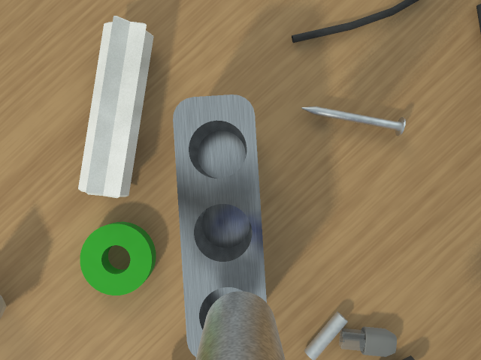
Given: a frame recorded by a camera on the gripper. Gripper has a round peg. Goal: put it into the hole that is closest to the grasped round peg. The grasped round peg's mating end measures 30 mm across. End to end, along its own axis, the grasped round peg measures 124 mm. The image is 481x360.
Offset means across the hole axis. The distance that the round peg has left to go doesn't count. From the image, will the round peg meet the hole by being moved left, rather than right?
Yes
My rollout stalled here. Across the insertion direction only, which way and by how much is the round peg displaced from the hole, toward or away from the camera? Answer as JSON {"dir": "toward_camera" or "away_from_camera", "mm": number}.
{"dir": "toward_camera", "mm": 10.7}
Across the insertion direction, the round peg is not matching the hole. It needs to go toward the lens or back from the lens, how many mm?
Back from the lens, 10.7 mm.
